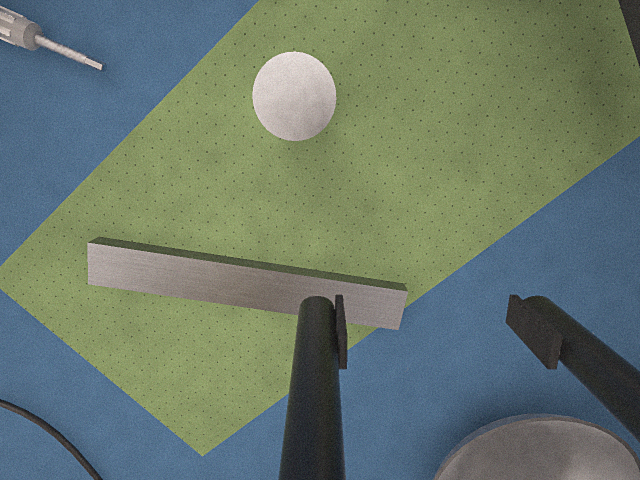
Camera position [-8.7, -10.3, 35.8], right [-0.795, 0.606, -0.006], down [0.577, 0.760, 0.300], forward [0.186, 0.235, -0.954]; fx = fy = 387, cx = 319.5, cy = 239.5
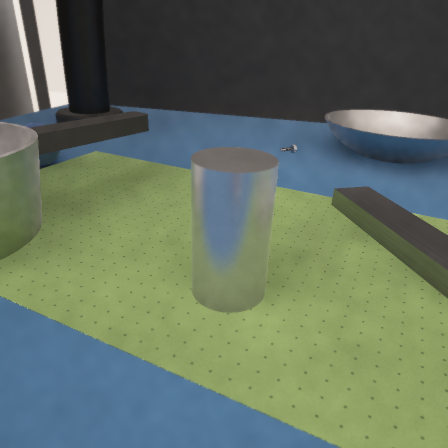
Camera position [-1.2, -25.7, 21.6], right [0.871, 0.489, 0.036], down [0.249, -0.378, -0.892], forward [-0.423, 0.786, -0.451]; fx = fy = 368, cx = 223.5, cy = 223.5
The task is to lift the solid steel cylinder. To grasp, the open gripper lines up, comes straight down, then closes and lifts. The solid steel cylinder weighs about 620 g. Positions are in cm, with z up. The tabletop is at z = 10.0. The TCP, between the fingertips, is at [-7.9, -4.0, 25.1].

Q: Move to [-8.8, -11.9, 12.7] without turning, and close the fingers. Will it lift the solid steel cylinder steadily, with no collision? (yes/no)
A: yes

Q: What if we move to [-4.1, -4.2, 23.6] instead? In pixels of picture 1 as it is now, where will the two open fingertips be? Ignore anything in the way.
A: [253, 341] and [392, 341]

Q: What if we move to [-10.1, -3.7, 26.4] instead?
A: [419, 294] and [609, 294]

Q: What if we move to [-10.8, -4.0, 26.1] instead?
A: [434, 265] and [623, 264]

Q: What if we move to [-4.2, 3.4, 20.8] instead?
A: [367, 419] and [472, 420]
